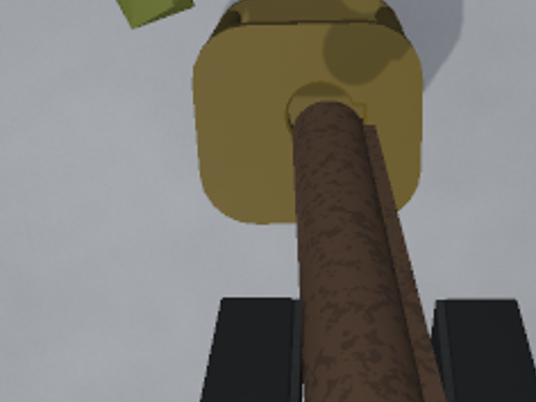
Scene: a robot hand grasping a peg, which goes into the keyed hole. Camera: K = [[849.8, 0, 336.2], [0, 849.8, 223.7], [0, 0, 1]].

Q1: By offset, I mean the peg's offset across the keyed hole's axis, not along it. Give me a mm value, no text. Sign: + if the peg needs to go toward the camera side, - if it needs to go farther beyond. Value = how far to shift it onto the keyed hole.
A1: -2.2
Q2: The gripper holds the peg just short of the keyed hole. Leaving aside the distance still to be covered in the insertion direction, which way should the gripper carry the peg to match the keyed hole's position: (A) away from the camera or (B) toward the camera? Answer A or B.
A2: A
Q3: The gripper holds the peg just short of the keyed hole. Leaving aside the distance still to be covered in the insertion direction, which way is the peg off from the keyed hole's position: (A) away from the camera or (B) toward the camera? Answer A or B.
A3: B
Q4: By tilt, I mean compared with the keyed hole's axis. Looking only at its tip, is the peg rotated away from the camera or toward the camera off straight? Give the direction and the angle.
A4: Toward the camera, 7°
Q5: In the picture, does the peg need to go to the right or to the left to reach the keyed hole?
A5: It needs to go to the left.
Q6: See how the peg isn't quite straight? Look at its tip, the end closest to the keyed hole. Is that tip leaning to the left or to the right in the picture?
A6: Left
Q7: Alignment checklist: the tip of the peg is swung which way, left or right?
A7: left
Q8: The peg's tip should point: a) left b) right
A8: b
